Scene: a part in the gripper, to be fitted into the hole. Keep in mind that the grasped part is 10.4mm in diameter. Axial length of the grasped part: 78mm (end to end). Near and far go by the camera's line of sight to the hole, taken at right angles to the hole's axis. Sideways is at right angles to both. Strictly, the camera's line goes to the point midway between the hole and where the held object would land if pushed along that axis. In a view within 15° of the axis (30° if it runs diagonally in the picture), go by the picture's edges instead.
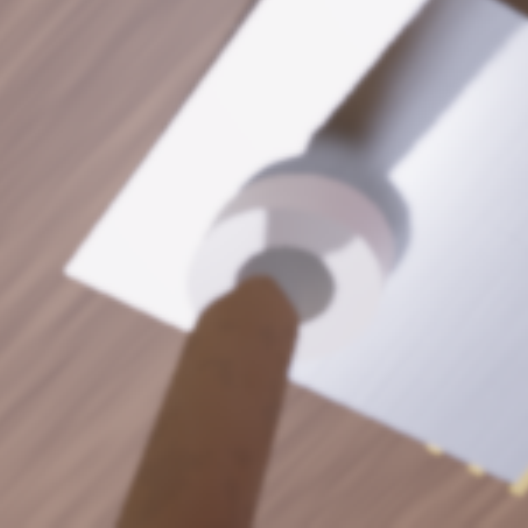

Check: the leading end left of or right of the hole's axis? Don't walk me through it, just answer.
Left
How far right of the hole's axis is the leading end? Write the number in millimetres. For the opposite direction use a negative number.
-2.3
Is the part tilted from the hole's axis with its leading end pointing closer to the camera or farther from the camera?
Farther
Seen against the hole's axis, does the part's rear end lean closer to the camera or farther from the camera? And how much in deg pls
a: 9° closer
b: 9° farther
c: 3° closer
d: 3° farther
a
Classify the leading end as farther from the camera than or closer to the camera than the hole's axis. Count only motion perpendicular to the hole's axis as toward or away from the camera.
Closer
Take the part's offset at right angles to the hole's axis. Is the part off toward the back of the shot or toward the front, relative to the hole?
Toward the front
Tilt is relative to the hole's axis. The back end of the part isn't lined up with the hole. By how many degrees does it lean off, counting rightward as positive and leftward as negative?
+5°
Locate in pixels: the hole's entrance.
(284, 287)
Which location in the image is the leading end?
(258, 292)
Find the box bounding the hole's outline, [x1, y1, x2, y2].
[232, 245, 336, 327]
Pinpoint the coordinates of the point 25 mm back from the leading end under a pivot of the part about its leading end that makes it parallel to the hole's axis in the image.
(155, 515)
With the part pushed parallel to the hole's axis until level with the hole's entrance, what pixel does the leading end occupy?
(269, 269)
